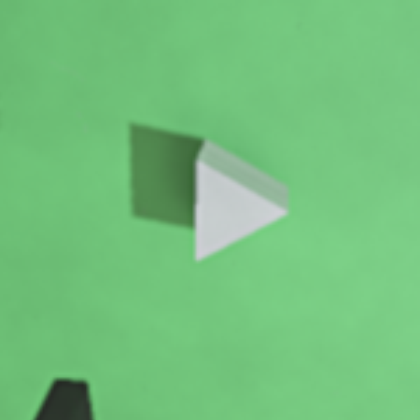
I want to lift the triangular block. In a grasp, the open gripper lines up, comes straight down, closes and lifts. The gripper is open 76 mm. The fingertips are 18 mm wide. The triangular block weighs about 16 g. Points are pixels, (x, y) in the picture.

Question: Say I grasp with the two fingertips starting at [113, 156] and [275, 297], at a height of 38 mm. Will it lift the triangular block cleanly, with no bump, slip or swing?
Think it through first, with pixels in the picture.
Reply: Way in: clear.
Between the pads: nothing. They close 11 mm short of it.
Answer: No
